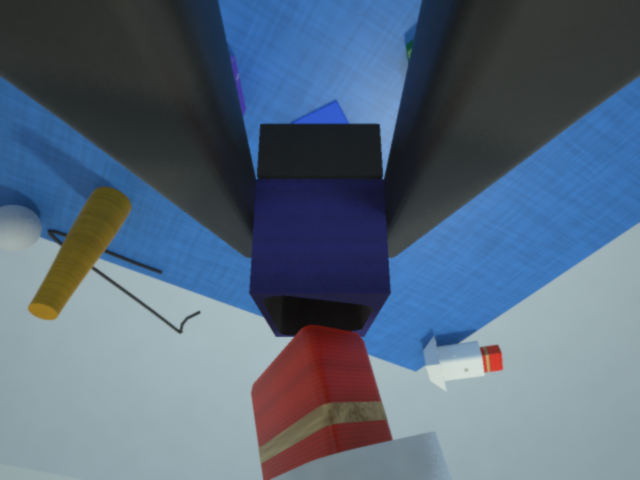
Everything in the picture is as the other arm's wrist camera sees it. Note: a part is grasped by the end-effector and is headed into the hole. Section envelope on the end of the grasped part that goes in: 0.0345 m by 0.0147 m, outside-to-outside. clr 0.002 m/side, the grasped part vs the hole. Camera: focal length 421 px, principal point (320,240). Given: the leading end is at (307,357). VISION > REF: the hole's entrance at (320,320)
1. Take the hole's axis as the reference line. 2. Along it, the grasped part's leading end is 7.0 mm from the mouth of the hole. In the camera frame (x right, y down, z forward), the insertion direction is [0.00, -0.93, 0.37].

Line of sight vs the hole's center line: 79 degrees
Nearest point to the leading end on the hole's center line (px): (320,356)
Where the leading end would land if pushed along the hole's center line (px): (307,320)

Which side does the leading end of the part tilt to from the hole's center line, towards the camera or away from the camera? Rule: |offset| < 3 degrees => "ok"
Away

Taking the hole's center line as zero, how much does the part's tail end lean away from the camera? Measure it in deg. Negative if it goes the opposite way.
-10

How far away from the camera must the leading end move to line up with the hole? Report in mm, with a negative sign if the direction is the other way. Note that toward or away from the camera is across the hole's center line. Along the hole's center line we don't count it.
-1

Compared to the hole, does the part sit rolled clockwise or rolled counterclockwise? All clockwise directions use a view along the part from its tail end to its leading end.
Clockwise

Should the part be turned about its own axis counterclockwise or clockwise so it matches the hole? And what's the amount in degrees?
Counterclockwise, 24 degrees

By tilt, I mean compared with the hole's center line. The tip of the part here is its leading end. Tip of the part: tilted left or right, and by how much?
Left by 13°

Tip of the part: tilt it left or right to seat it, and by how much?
Right by 13°
